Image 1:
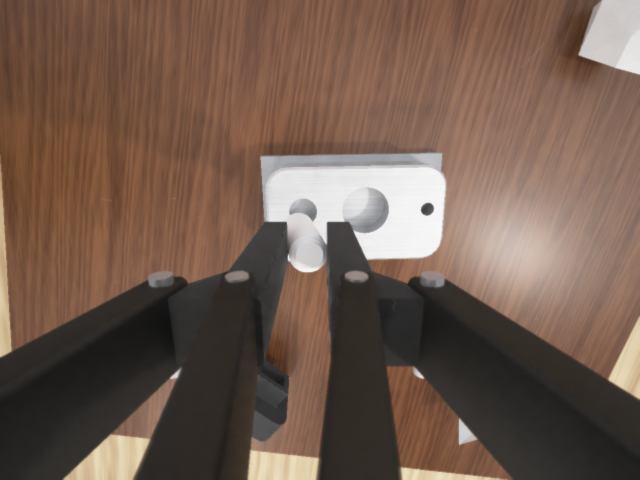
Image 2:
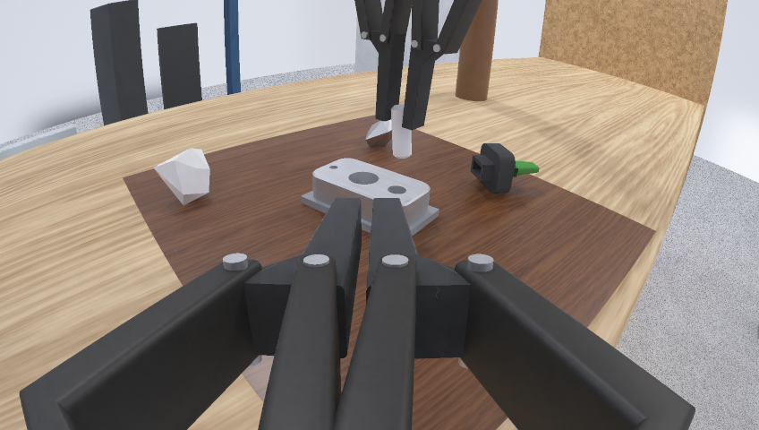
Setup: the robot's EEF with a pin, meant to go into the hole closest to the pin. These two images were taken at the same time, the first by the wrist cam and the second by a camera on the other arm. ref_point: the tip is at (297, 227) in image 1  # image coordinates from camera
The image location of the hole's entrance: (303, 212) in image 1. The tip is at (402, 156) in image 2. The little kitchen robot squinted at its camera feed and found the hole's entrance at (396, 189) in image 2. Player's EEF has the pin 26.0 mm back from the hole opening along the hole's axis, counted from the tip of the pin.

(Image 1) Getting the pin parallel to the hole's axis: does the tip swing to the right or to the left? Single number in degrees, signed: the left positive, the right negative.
-7

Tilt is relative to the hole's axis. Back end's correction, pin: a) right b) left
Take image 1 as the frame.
b
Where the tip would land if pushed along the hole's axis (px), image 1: (298, 212)

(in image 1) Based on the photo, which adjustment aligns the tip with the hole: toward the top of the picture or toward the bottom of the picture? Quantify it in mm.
0 mm
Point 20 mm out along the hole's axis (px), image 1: (303, 222)

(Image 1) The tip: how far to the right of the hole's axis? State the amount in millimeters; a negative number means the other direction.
-2

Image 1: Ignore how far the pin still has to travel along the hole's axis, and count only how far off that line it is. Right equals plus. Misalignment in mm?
-2 mm
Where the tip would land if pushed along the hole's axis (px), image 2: (399, 190)
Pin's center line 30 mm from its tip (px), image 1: (307, 250)
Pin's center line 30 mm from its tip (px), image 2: (400, 113)

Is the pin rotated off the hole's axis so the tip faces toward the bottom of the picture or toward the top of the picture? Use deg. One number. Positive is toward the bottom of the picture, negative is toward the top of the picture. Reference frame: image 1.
0
